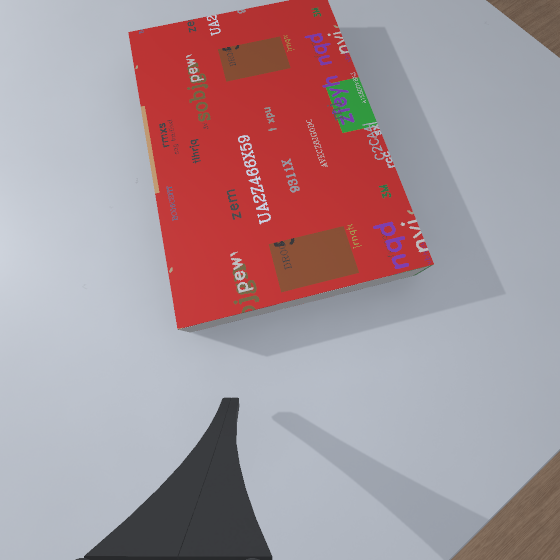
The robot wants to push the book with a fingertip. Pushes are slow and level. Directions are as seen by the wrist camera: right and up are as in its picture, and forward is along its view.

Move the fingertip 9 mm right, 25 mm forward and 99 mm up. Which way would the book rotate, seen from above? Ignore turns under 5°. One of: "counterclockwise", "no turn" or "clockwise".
no turn

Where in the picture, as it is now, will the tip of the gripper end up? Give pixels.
(256, 195)
